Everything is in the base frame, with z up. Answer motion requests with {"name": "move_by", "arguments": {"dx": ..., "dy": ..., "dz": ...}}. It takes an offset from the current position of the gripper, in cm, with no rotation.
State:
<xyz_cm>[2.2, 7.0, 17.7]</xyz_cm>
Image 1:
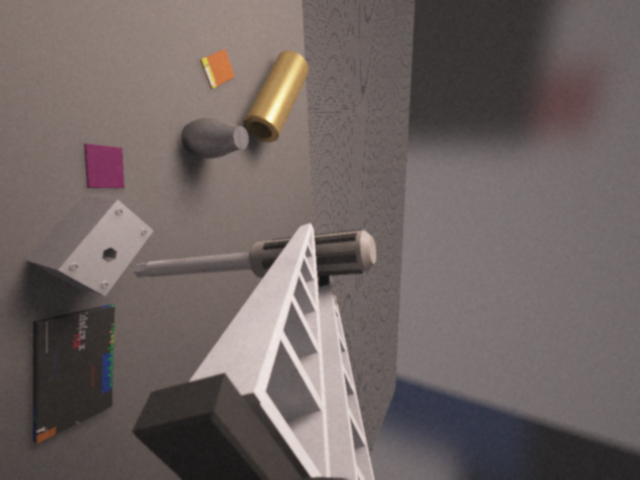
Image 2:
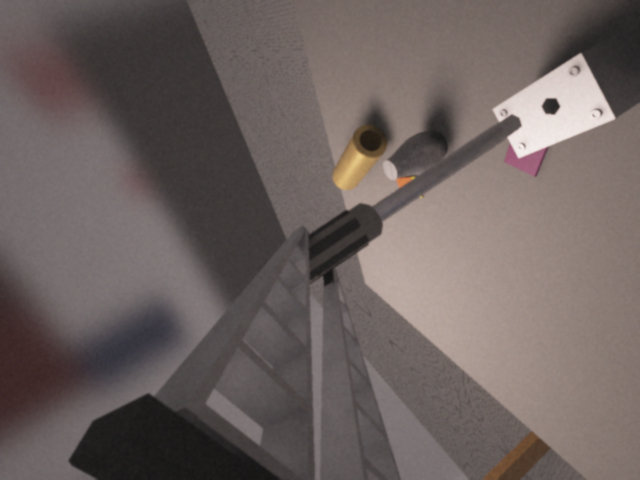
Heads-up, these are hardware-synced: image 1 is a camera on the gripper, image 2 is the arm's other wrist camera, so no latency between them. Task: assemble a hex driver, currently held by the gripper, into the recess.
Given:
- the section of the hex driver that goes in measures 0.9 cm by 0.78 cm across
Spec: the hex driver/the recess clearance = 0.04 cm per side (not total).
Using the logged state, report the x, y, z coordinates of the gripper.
[2.2, 7.0, 17.7]
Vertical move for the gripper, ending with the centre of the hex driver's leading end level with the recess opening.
{"name": "move_by", "arguments": {"dx": 0.0, "dy": 0.0, "dz": -3.0}}
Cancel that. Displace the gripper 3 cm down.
{"name": "move_by", "arguments": {"dx": 0.0, "dy": 0.0, "dz": -3.0}}
